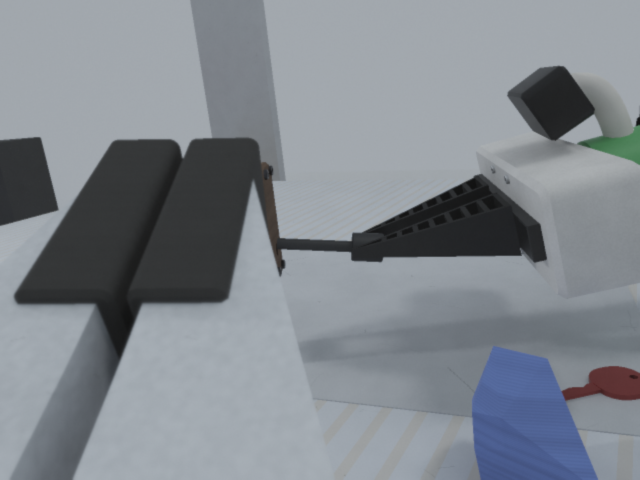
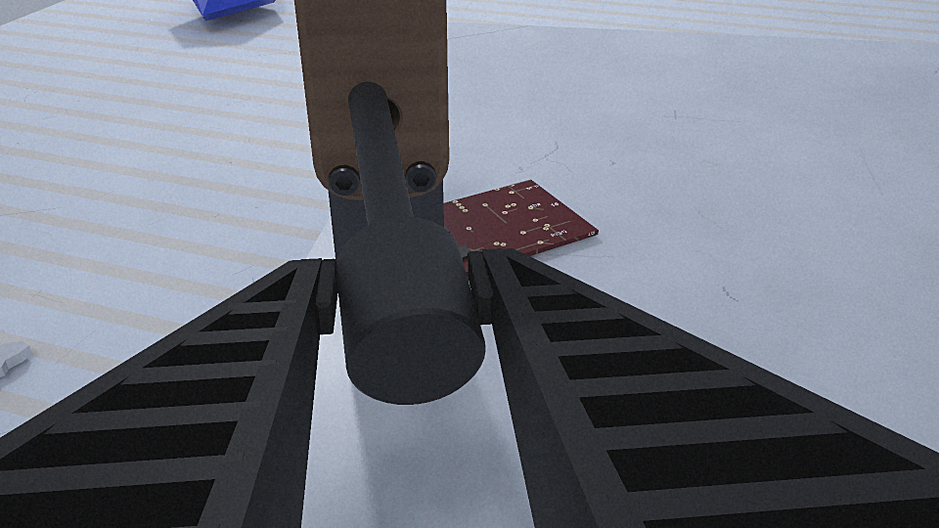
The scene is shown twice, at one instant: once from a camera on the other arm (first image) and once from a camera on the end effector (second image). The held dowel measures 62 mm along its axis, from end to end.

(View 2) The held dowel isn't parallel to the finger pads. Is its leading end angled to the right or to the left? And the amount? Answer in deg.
Left, 5°
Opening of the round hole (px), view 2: (378, 118)
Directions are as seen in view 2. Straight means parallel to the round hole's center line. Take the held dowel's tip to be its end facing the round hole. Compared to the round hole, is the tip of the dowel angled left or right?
Left.
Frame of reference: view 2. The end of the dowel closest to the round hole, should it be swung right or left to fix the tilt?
It should be swung right.
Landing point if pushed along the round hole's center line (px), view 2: (367, 97)
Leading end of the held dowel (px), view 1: (277, 243)
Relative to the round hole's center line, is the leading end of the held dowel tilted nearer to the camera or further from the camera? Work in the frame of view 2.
Nearer
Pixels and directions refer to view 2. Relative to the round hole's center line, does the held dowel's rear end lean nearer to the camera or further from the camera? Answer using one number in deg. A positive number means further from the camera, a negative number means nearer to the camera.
8
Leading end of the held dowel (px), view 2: (367, 98)
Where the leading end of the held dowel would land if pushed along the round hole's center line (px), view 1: (276, 243)
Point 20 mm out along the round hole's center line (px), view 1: (311, 246)
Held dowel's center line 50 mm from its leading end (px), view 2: (404, 296)
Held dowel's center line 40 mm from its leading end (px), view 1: (345, 246)
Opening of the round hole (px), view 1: (277, 249)
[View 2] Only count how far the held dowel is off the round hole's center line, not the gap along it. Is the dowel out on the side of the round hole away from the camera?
No
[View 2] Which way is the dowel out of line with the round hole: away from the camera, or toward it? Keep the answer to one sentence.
It is out of line toward the camera.
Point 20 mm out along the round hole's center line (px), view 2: (379, 169)
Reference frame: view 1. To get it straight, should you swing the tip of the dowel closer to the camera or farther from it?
farther
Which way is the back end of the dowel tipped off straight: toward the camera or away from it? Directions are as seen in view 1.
The back end is tipped away from the camera.
